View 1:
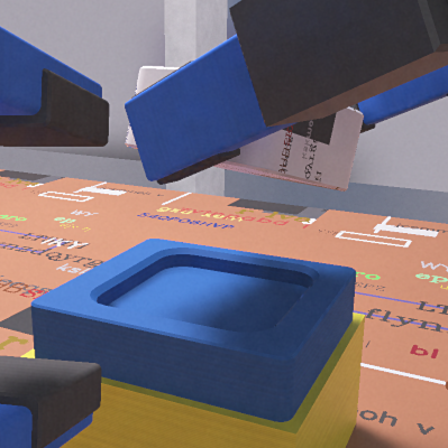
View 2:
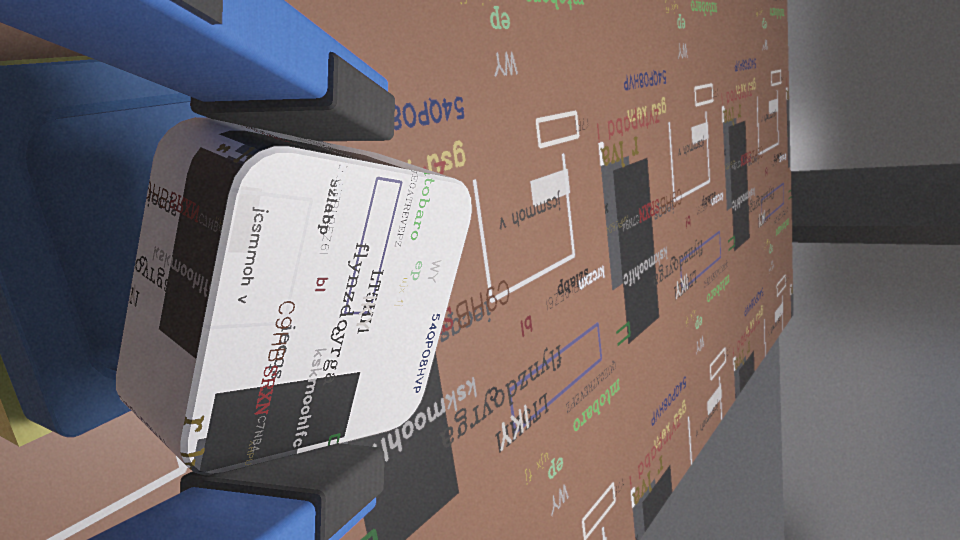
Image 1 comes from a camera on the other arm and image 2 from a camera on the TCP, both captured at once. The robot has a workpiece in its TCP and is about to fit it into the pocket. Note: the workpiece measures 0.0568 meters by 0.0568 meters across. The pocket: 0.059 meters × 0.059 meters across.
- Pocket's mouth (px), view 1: [209, 282]
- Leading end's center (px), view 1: [236, 169]
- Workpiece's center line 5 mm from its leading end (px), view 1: [239, 153]
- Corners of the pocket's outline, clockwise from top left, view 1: [84, 298], [171, 246], [320, 269], [262, 334]
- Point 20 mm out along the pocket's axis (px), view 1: [209, 225]
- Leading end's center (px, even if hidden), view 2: [272, 270]
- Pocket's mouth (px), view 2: [191, 226]
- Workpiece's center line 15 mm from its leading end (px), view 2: [315, 295]
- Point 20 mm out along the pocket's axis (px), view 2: [237, 226]
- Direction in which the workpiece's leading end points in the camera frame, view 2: [-0.75, -0.32, 0.58]
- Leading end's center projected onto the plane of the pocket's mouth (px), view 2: [179, 264]
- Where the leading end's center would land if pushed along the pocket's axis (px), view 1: [234, 277]

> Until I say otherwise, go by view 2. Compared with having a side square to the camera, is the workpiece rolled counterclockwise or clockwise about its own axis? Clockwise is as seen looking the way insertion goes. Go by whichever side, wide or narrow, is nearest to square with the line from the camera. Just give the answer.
Counterclockwise

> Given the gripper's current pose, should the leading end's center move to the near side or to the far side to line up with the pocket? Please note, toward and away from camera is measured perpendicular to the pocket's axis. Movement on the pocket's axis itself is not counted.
Far side

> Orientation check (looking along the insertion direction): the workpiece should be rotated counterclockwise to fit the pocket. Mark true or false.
True

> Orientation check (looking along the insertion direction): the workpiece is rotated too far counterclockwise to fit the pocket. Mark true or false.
False

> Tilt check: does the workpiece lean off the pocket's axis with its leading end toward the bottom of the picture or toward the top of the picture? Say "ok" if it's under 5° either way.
Up

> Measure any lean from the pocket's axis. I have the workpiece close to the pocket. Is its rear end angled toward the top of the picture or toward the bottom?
Bottom
